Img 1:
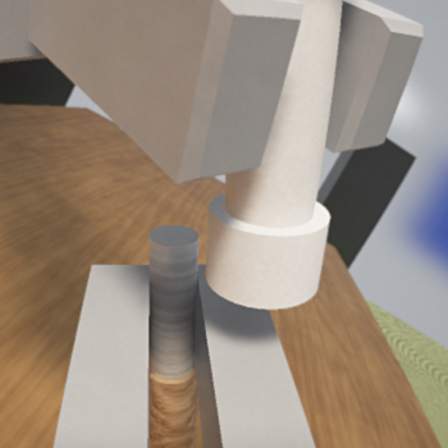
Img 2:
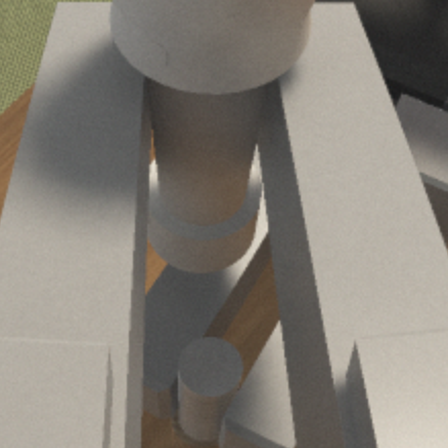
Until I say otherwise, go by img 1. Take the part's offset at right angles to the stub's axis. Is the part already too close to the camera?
Yes
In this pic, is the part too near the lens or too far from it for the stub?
Too near
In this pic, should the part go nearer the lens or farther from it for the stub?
Farther
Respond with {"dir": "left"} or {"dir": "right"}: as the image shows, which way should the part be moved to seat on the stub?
{"dir": "left"}
